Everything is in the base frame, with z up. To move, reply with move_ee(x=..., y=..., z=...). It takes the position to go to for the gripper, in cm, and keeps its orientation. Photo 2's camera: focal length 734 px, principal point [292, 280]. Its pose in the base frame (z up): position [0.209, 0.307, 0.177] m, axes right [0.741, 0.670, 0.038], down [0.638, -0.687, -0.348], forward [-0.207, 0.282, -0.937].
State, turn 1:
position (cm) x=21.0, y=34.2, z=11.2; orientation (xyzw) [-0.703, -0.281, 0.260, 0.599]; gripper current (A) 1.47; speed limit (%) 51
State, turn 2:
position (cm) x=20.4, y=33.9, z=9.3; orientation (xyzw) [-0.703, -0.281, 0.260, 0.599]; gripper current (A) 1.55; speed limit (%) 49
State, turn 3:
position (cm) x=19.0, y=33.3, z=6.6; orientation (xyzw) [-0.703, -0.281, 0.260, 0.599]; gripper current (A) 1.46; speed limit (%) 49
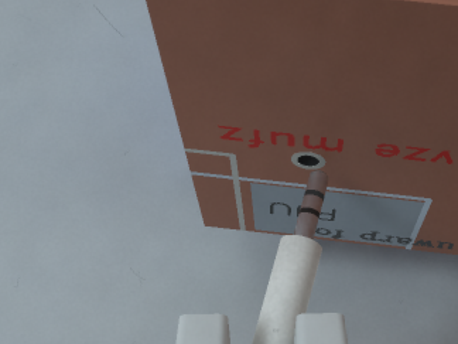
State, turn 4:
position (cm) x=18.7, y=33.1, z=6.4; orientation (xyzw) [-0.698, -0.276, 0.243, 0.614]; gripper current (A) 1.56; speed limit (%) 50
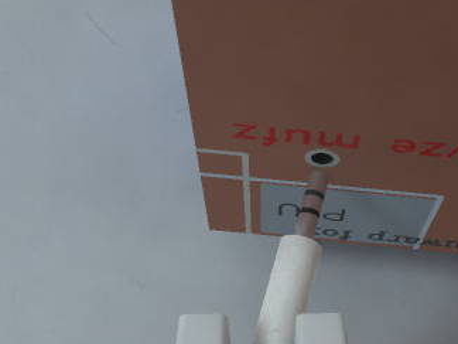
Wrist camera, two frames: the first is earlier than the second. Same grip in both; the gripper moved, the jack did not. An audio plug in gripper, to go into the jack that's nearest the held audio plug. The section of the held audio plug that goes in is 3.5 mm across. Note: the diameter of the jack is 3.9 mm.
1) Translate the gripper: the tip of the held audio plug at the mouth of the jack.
move_ee(x=18.6, y=33.2, z=6.6)
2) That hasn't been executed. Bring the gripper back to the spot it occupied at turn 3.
move_ee(x=19.0, y=33.3, z=6.6)
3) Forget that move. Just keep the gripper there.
move_ee(x=18.7, y=33.1, z=6.4)
